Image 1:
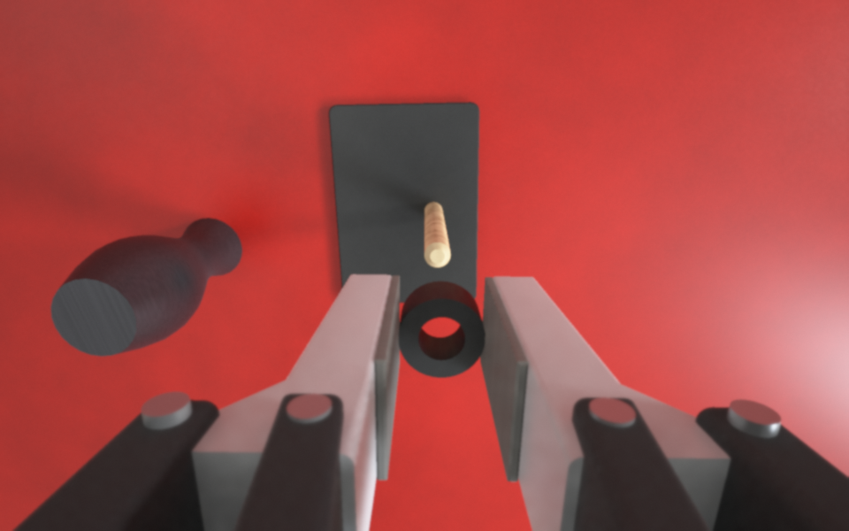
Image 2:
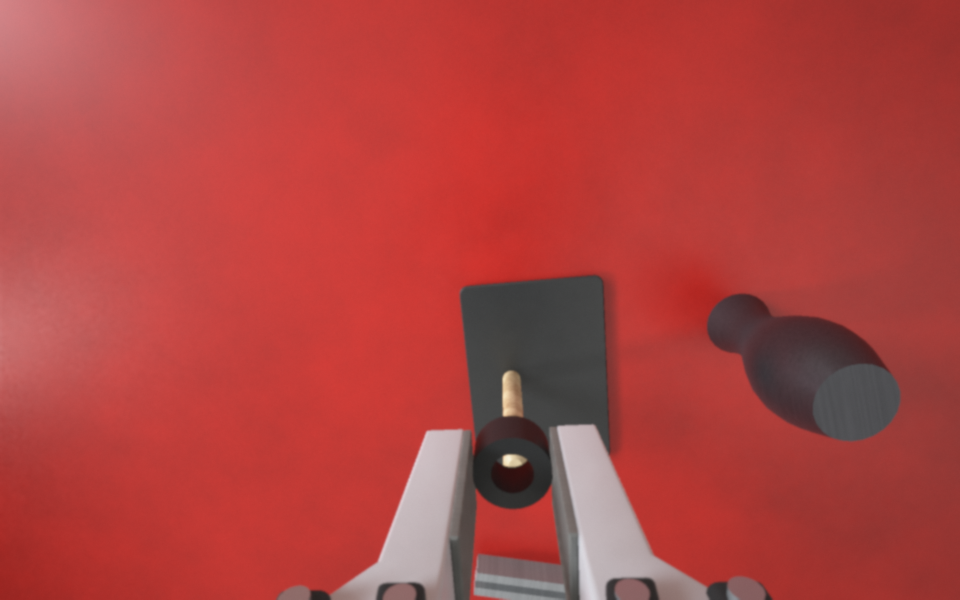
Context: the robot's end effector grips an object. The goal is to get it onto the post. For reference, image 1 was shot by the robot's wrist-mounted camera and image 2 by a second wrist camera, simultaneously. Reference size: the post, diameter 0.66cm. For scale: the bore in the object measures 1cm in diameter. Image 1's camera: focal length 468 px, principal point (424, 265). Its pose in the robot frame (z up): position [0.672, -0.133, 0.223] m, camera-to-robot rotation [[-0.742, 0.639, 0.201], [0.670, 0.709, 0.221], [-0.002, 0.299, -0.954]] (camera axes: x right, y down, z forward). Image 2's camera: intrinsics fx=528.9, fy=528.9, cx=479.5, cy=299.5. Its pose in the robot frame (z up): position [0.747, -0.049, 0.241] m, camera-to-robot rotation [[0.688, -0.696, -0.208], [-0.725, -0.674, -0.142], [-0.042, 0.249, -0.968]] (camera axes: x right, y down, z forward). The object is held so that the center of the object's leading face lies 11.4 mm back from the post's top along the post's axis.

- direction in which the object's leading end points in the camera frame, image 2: [0.04, -0.25, 0.97]
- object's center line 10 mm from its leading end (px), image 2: (512, 471)
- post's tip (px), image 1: (437, 256)
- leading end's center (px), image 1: (440, 317)
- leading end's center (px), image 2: (511, 448)
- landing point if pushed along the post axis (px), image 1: (438, 299)
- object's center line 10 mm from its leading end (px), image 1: (441, 336)
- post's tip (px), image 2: (515, 465)
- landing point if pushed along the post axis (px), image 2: (511, 426)
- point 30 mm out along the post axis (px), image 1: (441, 300)
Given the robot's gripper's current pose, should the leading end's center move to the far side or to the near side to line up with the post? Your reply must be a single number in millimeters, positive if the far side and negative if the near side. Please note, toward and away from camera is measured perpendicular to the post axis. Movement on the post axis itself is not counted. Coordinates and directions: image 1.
-11.7
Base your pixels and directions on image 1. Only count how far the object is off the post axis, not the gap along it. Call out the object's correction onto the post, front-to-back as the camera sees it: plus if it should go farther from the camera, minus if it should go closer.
-11.7 mm
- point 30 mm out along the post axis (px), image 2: (518, 540)
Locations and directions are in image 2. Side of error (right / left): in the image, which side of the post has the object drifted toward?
Left
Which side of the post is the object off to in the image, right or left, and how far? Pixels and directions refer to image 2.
Left, 0.8 mm
